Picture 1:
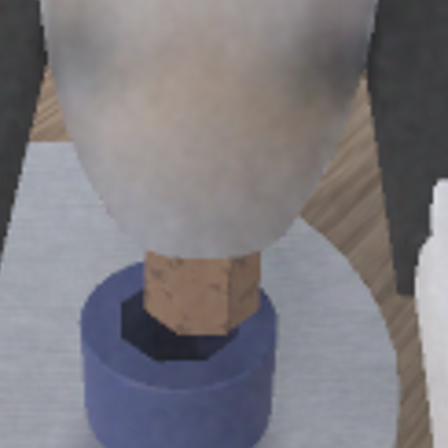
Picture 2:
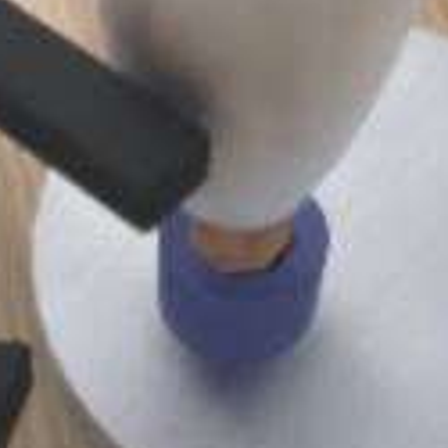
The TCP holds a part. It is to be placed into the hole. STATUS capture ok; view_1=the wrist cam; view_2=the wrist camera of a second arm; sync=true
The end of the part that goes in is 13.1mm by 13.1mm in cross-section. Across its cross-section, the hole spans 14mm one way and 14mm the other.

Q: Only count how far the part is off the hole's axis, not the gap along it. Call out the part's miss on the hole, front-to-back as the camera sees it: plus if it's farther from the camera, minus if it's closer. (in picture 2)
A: -3 mm
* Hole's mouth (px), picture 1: (178, 319)
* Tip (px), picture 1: (201, 297)
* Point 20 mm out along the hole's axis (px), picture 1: (179, 196)
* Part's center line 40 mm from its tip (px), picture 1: (207, 18)
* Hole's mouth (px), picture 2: (244, 230)
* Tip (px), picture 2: (237, 231)
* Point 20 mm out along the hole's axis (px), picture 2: (254, 136)
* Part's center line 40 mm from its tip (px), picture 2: (259, 8)
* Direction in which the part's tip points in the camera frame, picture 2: [-0.08, 0.61, 0.79]
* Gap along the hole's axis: 3 mm
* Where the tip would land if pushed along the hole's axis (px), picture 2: (235, 245)
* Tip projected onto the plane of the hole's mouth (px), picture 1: (200, 316)

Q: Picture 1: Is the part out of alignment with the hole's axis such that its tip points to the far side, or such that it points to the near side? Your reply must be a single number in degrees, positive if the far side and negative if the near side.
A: 0
